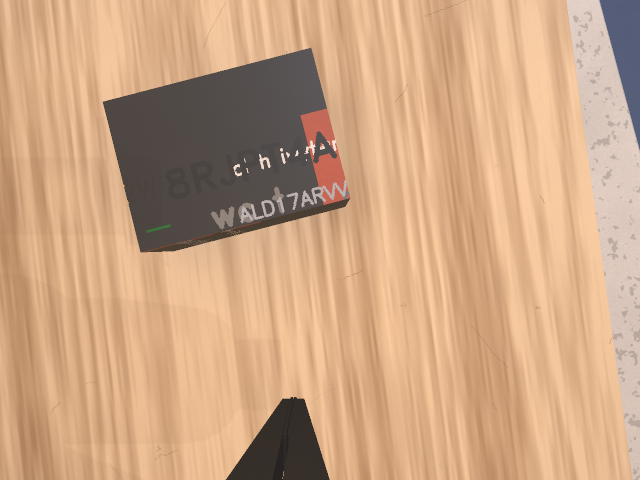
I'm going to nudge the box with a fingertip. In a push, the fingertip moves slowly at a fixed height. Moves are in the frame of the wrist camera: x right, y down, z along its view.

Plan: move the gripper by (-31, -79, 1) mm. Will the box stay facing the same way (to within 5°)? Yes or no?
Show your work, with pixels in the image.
The push goes from (293, 412) to (201, 175).
In the image, it goes mostly up.
The center of mass is at (235, 159). Projected to the push's height, it's at (232, 155).
The push's line passes left of the center of mass.
Pushing up, left of the center of mass, turns it clockwise.
Answer: No
